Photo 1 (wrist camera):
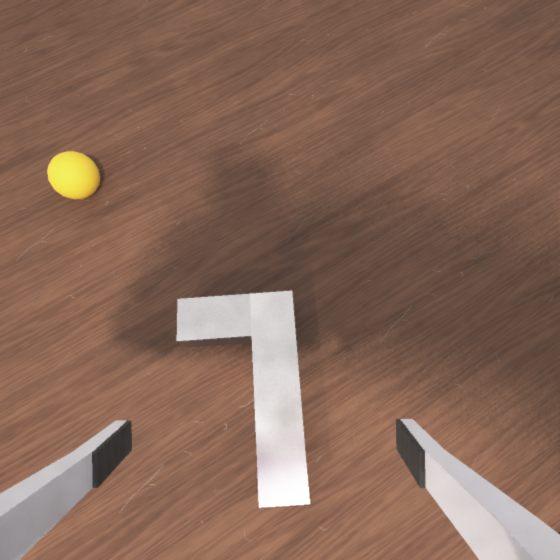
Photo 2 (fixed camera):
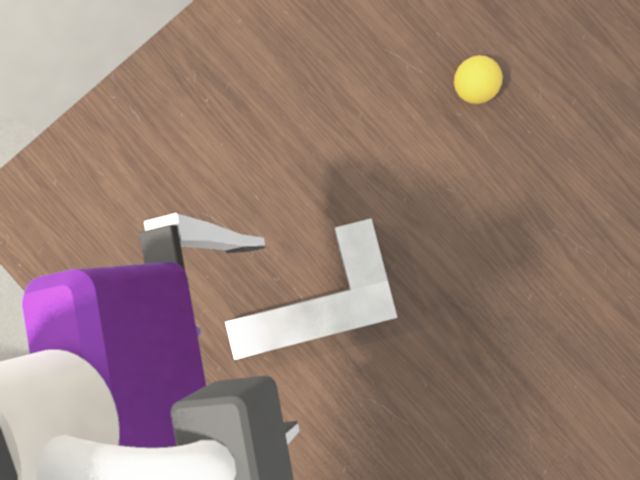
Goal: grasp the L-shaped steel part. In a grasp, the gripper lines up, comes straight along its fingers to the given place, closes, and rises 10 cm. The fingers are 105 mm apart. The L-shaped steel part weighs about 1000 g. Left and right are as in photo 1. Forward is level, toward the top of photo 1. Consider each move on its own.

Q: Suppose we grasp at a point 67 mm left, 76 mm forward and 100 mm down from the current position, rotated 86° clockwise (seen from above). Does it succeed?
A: No

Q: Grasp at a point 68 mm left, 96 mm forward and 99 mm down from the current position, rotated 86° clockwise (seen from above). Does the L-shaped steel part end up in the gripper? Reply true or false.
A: false

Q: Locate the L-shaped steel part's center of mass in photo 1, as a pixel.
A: [260, 370]

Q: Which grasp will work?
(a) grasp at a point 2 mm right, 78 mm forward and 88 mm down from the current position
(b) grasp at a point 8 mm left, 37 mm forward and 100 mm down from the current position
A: (b)

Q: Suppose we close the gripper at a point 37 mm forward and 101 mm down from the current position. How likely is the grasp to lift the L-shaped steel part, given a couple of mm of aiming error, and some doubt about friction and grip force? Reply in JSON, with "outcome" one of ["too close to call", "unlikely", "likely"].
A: {"outcome": "likely"}

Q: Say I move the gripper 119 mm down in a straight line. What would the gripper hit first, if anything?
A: The table
